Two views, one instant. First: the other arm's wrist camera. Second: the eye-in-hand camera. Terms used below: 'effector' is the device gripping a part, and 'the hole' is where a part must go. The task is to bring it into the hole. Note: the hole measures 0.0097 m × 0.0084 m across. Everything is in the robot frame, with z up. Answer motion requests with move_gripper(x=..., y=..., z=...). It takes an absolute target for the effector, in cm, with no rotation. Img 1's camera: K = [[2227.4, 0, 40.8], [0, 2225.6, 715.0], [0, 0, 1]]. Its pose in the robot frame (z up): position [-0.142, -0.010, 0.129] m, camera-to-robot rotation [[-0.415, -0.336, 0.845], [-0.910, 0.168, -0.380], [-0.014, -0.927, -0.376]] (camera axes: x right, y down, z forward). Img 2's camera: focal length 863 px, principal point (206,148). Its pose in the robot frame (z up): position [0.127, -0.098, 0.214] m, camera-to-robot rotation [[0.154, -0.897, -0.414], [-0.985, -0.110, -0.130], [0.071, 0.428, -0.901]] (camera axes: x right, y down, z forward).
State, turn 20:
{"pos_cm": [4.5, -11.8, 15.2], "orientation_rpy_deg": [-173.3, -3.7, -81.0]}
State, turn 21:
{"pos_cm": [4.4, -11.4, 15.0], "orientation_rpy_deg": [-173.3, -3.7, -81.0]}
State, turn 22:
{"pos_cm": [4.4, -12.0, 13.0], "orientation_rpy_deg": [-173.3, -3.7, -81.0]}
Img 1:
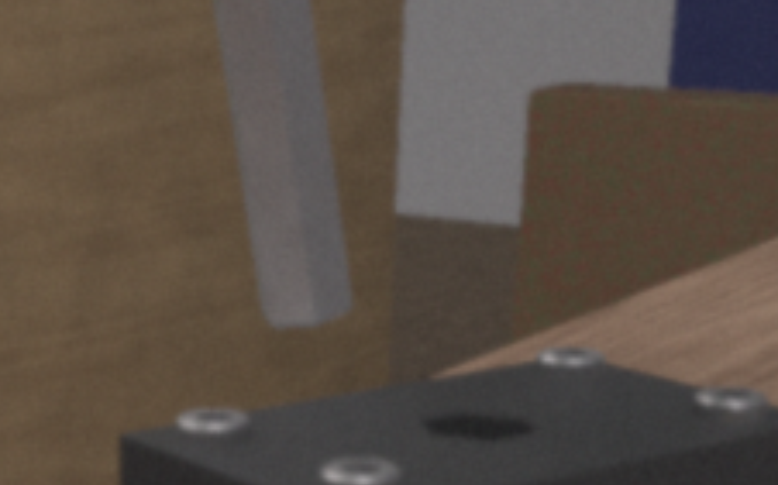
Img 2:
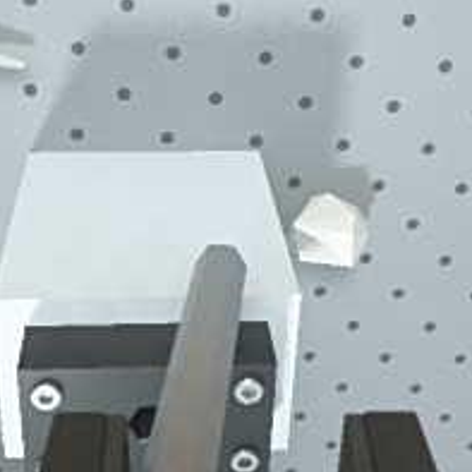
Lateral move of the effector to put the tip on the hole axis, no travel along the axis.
move_gripper(x=0.4, y=-11.3, z=13.0)
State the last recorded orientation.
[-173.3, -3.7, -81.0]
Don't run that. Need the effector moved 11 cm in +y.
move_gripper(x=4.4, y=-1.0, z=13.0)
